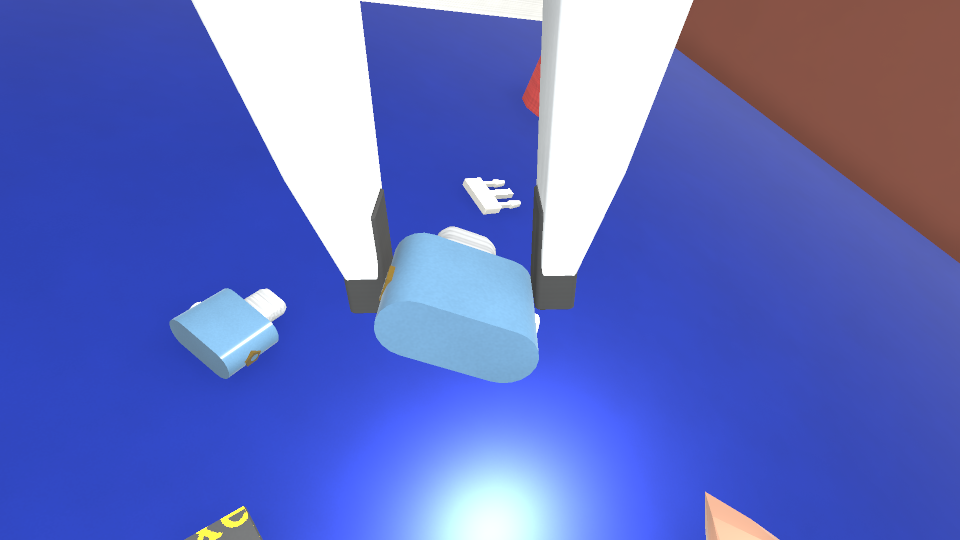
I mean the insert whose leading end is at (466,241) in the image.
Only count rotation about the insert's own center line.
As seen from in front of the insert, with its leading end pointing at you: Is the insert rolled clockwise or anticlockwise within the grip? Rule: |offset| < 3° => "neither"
Anticlockwise

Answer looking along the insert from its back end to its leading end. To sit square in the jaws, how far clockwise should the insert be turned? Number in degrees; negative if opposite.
-22

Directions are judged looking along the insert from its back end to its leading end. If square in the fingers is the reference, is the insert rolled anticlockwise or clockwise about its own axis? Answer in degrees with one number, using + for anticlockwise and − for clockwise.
-22

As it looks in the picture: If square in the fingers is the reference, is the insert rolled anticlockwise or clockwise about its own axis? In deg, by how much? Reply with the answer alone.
Clockwise, 22°
